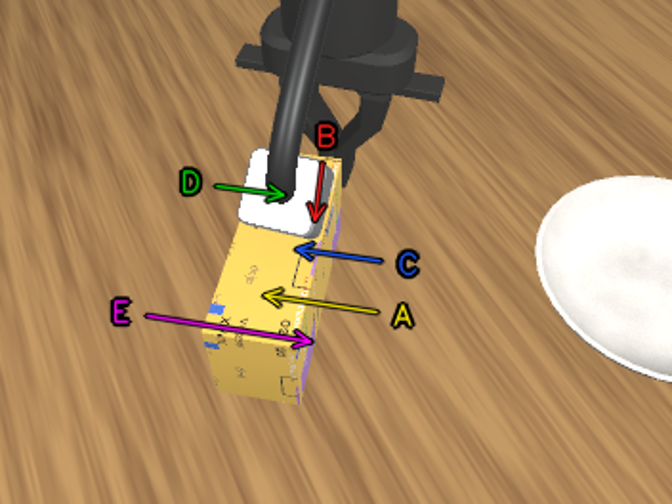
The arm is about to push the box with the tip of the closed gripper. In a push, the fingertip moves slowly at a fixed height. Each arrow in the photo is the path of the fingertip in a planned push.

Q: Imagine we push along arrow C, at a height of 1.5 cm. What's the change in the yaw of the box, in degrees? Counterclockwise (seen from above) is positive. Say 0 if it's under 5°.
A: 34
